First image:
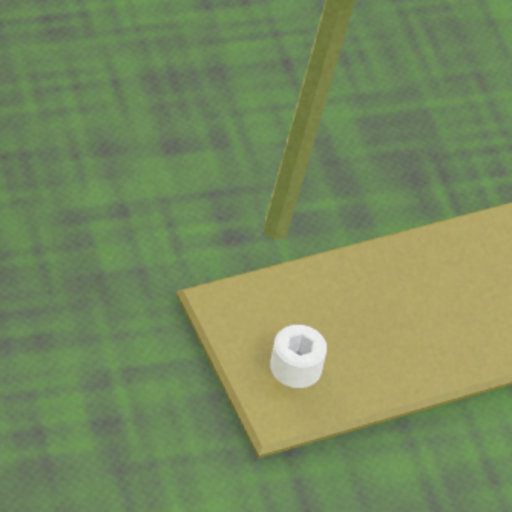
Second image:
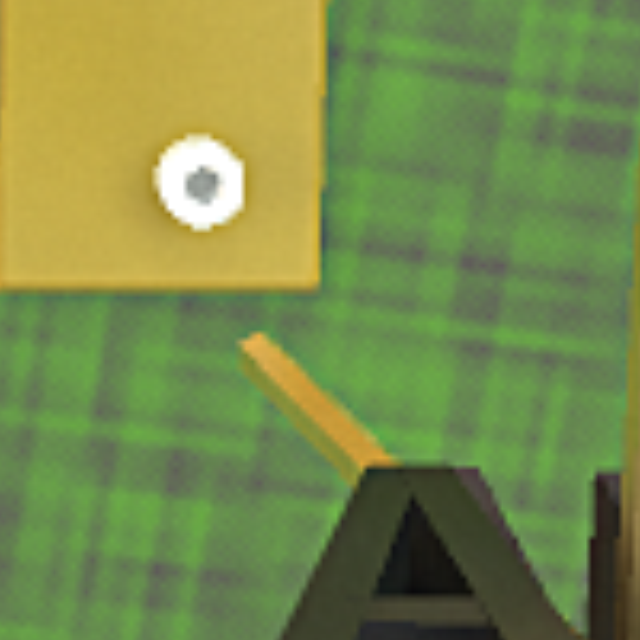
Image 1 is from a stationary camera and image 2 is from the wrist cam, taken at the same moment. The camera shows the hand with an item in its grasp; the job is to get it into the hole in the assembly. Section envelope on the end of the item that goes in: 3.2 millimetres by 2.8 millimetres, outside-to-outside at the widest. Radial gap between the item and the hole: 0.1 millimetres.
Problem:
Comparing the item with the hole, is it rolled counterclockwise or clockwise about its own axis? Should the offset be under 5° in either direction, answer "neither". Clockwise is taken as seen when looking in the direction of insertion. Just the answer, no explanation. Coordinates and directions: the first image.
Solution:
neither

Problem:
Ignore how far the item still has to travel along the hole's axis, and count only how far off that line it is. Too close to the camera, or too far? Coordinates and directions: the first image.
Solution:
Too close.

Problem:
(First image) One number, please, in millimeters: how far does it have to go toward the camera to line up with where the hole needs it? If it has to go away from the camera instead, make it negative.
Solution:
-5 mm

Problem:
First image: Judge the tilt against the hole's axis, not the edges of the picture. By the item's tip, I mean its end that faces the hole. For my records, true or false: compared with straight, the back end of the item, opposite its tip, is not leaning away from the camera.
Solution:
True

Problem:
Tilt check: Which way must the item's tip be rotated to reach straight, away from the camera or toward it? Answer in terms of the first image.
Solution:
The tip must be rotated 4° toward the camera.
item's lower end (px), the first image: (275, 230)
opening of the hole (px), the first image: (301, 344)
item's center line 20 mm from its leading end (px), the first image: (304, 127)
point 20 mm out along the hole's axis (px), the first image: (322, 245)
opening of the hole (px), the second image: (204, 186)
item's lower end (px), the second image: (257, 354)
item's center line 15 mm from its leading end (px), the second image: (308, 405)
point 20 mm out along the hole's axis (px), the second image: (236, 232)
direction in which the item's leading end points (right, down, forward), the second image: [-0.18, -0.14, 0.97]
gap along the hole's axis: 27 mm
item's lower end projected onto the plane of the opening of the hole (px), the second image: (211, 278)
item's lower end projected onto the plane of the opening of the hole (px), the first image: (249, 364)

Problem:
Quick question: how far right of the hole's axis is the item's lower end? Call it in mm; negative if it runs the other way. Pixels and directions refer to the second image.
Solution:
1

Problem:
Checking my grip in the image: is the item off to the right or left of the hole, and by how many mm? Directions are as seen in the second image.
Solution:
Right, 1 mm
